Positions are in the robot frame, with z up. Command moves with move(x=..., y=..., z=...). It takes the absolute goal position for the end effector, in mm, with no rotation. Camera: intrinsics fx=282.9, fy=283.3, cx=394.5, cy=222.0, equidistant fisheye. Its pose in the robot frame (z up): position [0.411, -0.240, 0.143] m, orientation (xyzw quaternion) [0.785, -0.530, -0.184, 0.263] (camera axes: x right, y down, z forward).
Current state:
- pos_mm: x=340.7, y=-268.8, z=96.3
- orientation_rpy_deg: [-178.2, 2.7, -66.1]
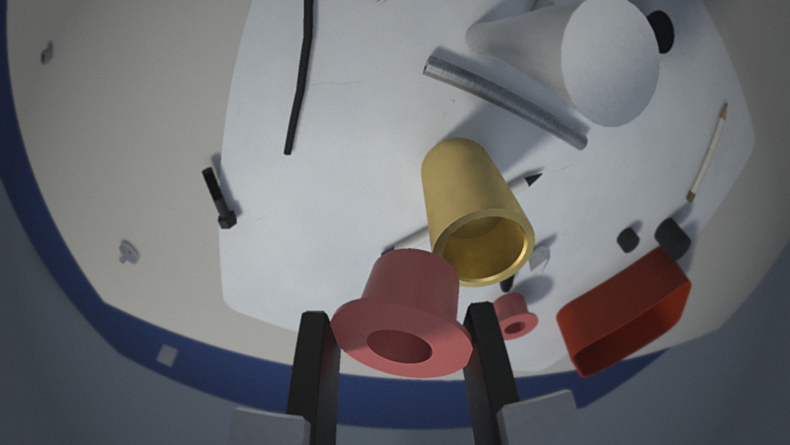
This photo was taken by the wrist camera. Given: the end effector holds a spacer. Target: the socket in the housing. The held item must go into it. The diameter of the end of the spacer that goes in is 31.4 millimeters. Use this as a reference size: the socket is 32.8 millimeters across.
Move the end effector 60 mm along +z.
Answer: move(x=340.7, y=-268.8, z=156.3)
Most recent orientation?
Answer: [-178.2, 2.7, -66.1]
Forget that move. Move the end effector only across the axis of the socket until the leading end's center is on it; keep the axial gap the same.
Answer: move(x=354.1, y=-293.1, z=96.3)
